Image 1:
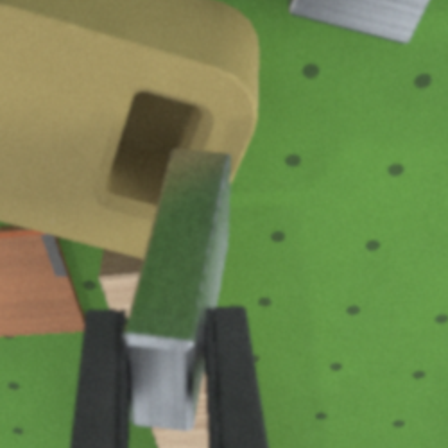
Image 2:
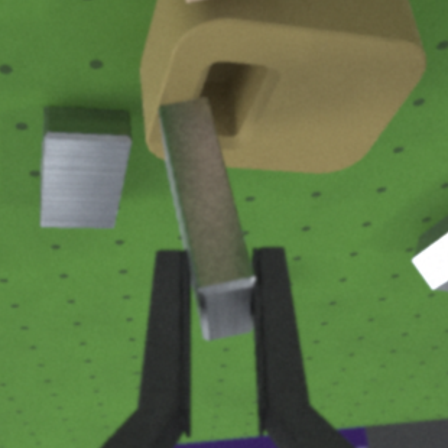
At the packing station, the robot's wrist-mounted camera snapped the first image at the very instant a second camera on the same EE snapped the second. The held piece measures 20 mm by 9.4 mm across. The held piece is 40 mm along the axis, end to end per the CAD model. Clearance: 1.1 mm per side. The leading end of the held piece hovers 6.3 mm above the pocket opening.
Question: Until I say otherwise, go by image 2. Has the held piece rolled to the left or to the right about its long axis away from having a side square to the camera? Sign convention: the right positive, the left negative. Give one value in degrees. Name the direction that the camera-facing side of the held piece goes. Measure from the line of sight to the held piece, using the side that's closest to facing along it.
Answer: 5

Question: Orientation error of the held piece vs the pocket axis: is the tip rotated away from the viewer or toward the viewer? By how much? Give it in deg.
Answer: 1° away

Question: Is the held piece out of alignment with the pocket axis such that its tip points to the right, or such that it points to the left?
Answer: Left

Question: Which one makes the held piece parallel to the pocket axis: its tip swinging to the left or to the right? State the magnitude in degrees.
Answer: 5° right

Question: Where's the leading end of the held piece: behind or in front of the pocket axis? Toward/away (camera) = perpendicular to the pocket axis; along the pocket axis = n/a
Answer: In front

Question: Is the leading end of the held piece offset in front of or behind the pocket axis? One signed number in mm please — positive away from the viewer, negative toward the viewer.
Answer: -3

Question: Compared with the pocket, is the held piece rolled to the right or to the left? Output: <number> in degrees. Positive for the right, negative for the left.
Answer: -17

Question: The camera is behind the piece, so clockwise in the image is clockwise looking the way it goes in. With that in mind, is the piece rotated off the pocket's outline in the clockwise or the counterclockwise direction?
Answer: It's rotated off in the counterclockwise direction.
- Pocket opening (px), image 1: (150, 159)
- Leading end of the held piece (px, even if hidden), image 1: (201, 195)
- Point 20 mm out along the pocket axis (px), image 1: (139, 240)
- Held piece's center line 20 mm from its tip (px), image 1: (182, 283)
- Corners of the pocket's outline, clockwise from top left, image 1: (134, 95), (204, 115), (165, 216), (101, 198)
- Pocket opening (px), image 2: (226, 109)
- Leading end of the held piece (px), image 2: (185, 132)
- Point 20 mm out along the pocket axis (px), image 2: (239, 192)
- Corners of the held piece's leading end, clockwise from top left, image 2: (161, 104), (203, 96), (207, 157), (169, 164)
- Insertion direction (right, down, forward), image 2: [-0.10, -0.89, 0.45]
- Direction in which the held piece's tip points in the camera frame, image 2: [-0.20, -0.86, 0.47]
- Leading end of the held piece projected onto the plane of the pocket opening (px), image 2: (182, 106)
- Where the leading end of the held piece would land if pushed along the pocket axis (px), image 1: (203, 171)
